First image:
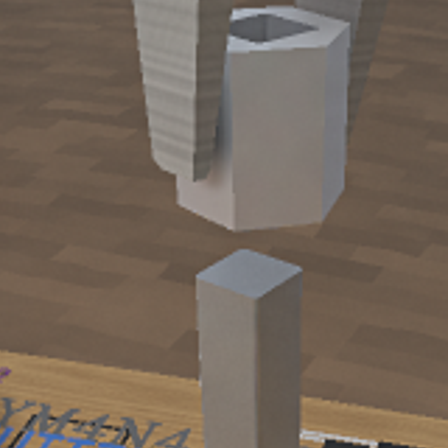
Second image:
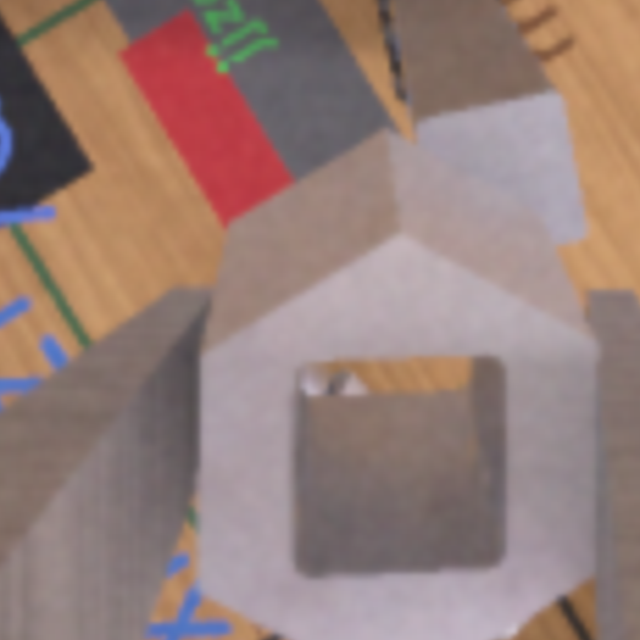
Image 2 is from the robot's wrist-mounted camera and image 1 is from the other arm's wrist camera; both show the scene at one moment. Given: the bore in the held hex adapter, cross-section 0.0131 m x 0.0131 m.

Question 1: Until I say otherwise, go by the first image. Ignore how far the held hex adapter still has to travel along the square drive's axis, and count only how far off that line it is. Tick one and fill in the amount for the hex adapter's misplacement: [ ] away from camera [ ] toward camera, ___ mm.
Away from camera, 12 mm

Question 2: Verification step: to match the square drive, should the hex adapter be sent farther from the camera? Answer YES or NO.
NO

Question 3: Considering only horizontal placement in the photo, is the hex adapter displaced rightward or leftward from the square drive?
It's displaced rightward.

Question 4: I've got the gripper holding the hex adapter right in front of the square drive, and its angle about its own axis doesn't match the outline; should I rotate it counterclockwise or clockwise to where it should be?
Rotate it 10.6° counterclockwise.
